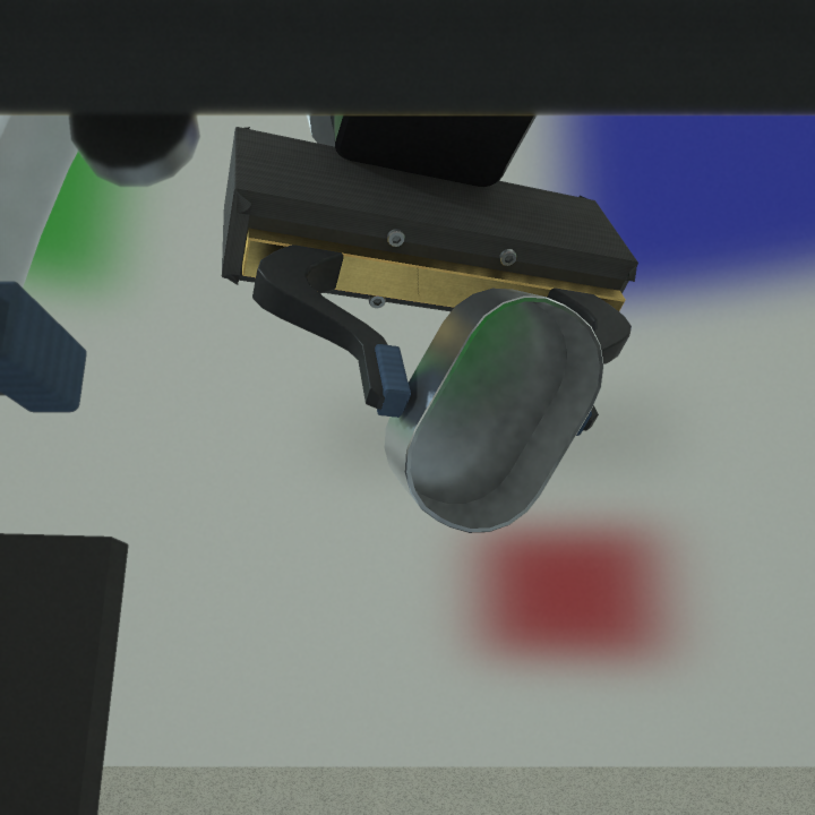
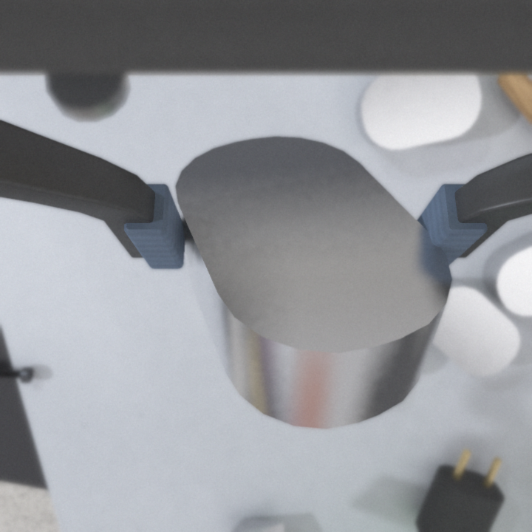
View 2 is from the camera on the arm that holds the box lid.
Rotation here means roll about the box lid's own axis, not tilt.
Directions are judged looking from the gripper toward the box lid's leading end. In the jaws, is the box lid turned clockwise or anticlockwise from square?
Anticlockwise
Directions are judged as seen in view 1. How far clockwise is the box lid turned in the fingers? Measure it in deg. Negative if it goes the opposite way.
+21
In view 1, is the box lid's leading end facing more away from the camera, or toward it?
Toward
